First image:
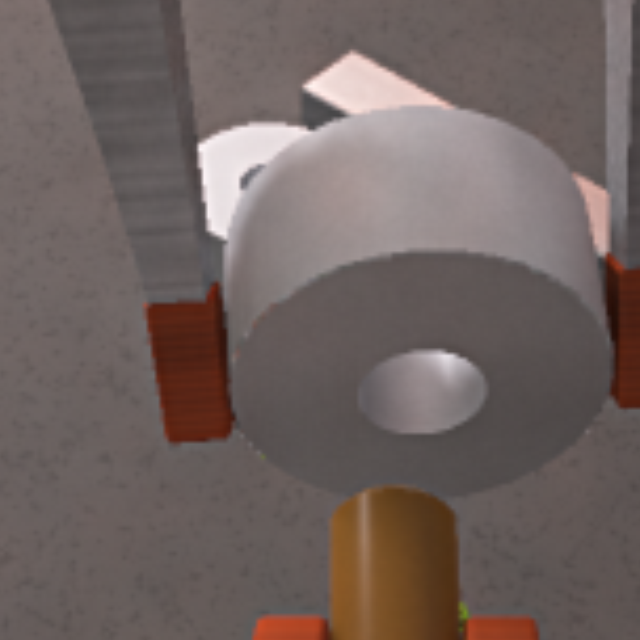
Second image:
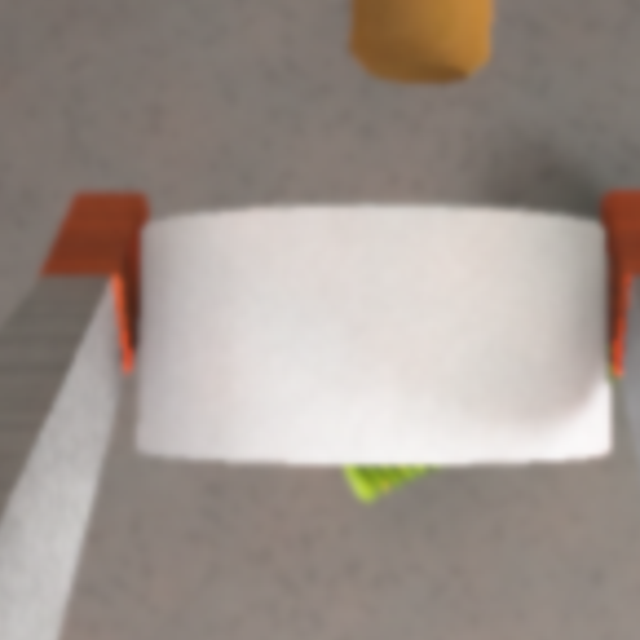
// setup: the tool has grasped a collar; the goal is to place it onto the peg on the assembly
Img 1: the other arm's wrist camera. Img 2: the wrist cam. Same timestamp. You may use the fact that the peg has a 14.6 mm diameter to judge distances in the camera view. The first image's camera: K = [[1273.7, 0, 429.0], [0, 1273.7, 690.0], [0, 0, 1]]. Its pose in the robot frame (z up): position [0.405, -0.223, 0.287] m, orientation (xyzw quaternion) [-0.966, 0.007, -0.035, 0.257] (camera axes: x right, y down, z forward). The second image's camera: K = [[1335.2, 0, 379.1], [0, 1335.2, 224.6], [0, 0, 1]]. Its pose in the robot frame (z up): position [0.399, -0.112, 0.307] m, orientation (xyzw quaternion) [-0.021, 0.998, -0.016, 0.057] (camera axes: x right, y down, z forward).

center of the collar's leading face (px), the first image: (422, 394)
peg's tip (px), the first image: (393, 510)
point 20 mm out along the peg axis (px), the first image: (391, 373)
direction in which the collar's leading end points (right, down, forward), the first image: [0.08, 0.90, -0.43]
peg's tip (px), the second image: (417, 73)
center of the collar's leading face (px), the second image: (373, 231)
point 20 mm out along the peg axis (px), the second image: (408, 266)
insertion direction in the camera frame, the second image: [0.05, -0.99, 0.10]
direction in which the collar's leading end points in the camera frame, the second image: [0.00, -0.99, 0.11]
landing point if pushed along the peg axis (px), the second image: (382, 72)
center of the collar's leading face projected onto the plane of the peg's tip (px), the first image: (425, 510)

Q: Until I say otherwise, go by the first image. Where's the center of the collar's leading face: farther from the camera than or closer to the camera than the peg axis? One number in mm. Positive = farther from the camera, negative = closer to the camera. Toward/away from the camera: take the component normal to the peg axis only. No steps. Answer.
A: 0

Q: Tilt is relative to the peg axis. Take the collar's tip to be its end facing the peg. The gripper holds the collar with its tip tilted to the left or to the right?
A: The tip is tilted to the right.

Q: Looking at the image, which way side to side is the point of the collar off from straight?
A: Right

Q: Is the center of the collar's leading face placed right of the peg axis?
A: yes
